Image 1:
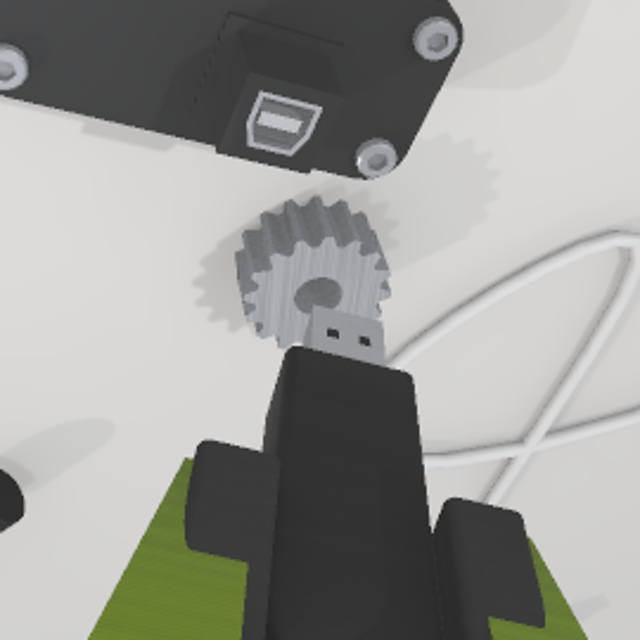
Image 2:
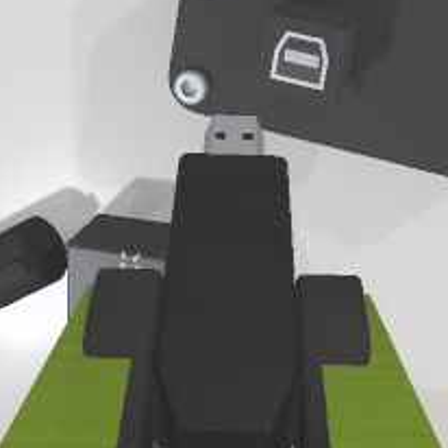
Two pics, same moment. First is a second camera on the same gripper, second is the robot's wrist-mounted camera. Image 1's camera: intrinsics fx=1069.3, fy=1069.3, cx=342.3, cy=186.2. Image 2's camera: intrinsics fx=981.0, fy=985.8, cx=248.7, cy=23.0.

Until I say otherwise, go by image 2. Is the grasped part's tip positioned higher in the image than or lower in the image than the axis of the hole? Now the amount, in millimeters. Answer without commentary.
Lower, 0.1 mm

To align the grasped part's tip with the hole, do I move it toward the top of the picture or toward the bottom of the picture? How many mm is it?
Up, 0.1 mm

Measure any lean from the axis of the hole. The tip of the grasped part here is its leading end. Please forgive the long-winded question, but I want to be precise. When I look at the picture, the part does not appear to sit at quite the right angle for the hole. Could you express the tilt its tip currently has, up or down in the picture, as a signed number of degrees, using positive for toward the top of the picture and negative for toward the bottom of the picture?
+12°

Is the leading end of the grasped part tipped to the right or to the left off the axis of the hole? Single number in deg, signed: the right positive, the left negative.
-15

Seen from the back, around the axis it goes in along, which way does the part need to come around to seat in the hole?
Clockwise

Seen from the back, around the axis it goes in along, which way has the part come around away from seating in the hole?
Counterclockwise
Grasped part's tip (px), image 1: [339, 339]
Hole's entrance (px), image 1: [280, 125]
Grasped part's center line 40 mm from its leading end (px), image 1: [338, 594]
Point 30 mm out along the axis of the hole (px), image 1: [319, 253]
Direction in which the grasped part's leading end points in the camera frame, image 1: [0.00, -0.36, 0.93]
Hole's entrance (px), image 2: [300, 59]
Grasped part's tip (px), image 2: [234, 138]
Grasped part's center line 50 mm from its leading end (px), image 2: [224, 423]
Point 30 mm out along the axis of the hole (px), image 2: [258, 105]
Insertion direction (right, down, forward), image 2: [0.26, -0.20, 0.95]
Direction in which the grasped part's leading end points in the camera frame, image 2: [0.00, -0.40, 0.92]
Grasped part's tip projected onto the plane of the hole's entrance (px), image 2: [304, 60]
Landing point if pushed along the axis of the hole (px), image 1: [276, 124]

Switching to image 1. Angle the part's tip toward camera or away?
toward

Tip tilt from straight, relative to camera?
17° away from the camera.
